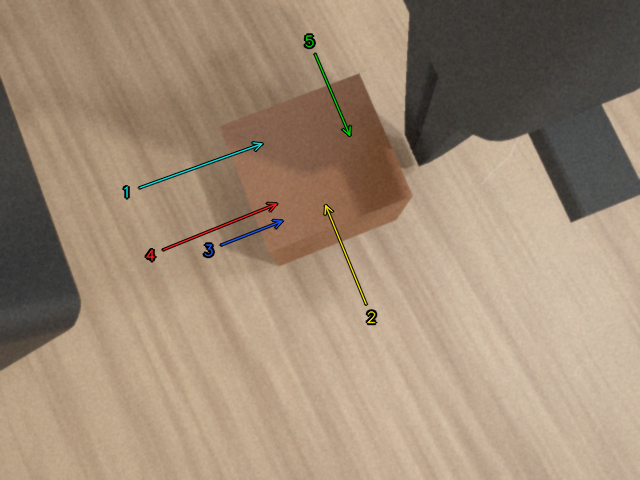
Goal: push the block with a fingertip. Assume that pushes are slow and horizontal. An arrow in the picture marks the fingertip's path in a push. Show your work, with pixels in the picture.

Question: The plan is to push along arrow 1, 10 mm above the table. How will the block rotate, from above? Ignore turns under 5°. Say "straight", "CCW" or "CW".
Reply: Center of mass: (316, 177)
Path: (139, 187) to (261, 143)
Looking along the push, its line passes 22 mm left of the center of mass.
Pushing on the left turns it clockwise.
Answer: CW
